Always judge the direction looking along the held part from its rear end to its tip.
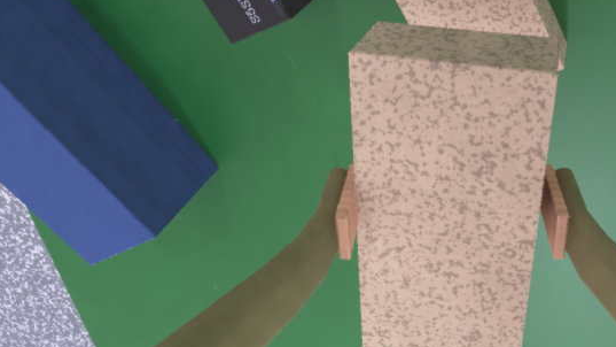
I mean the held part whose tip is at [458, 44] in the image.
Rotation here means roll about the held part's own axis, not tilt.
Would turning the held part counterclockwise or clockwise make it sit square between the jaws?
clockwise
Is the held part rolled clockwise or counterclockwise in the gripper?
counterclockwise
